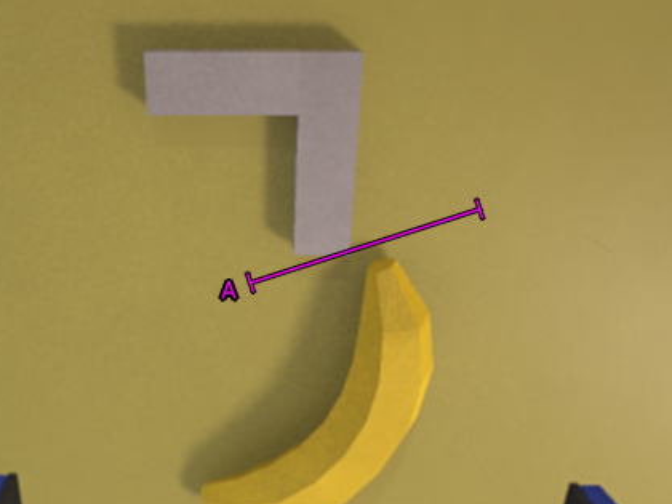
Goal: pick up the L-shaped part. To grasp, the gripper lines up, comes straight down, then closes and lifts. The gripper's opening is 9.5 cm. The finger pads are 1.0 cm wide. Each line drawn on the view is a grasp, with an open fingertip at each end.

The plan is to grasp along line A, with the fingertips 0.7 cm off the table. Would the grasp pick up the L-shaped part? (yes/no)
no
